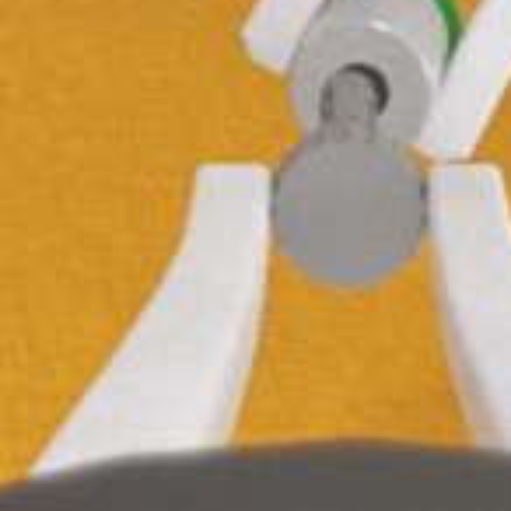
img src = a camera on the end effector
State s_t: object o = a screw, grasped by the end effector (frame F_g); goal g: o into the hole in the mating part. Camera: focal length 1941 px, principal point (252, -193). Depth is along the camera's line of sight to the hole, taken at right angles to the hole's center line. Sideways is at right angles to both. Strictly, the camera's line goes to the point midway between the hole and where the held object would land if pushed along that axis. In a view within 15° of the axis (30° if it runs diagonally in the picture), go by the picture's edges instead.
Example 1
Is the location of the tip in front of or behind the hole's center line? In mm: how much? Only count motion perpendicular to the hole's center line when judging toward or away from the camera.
Behind, 1 mm

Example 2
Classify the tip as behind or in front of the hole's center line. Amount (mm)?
Behind, 1 mm

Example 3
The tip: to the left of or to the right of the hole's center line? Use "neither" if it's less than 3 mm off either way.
neither

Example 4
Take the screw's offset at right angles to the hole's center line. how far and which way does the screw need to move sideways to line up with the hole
1 mm right

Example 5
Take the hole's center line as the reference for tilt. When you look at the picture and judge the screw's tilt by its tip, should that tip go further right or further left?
The tip should go further right.

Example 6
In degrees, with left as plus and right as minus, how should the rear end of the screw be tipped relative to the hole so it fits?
+7°
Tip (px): (347, 96)
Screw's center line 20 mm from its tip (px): (348, 161)
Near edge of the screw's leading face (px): (357, 72)
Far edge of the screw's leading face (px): (337, 120)
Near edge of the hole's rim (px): (370, 65)
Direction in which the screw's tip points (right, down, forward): [0.05, -0.17, 0.98]
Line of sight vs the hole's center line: 19°
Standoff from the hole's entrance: 1 mm
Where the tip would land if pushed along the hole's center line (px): (348, 93)
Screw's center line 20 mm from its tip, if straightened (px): (321, 157)
